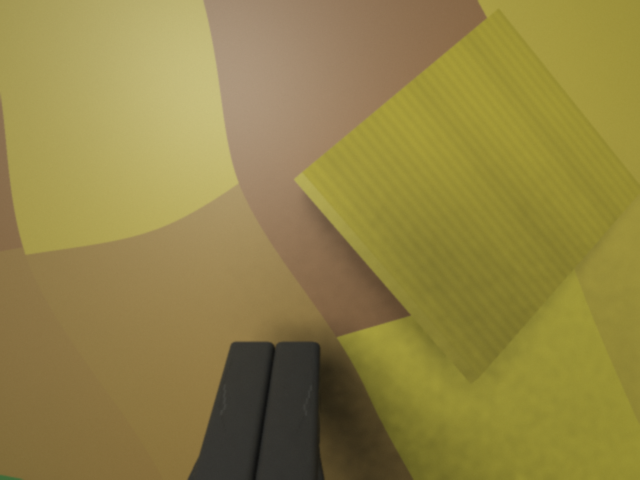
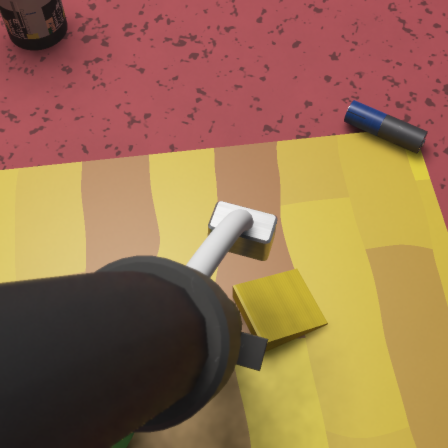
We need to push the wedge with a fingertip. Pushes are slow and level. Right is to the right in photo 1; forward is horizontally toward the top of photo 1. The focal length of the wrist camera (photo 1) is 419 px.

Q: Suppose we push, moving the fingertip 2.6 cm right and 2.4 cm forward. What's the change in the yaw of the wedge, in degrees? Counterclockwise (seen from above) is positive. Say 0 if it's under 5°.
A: 0
